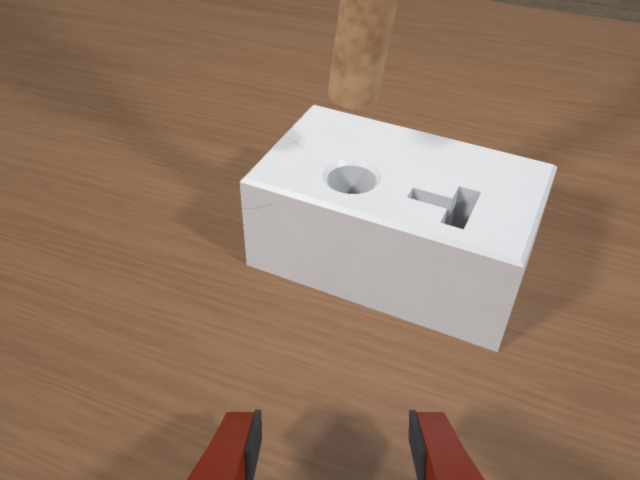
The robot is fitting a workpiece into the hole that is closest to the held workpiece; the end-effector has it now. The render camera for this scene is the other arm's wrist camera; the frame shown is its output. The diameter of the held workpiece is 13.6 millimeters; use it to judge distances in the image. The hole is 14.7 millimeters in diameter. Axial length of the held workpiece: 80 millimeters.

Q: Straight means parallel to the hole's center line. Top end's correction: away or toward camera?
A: away

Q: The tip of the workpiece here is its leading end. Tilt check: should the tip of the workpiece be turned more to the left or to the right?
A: right

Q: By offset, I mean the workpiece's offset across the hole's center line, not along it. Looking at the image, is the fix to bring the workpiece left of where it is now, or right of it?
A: The fix is to bring it right.

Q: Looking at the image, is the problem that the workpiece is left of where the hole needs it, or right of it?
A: It's left of it.

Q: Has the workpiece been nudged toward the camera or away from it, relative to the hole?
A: Away from it
